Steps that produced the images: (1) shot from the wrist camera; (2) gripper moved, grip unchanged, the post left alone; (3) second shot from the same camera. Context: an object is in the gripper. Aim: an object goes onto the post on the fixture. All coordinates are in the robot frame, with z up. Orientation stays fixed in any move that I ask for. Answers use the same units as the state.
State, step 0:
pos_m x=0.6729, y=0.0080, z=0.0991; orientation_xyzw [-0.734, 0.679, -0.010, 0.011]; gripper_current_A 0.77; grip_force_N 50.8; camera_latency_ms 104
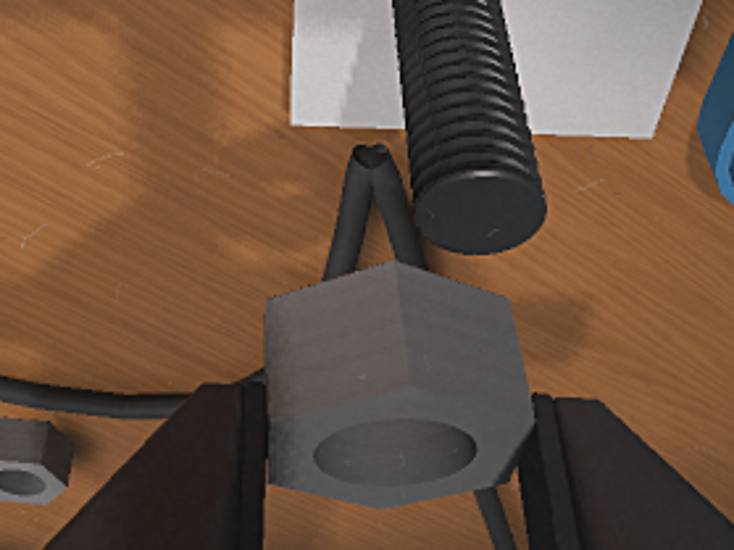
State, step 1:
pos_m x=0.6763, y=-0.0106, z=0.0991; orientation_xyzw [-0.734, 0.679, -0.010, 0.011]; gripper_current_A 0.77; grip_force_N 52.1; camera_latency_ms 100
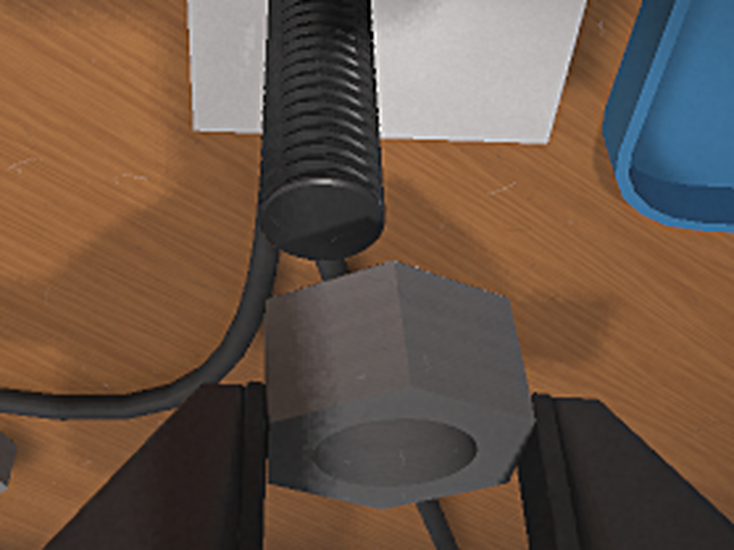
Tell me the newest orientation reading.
[-0.734, 0.679, -0.010, 0.011]
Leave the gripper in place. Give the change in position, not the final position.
x=0.0000, y=0.0000, z=0.0000
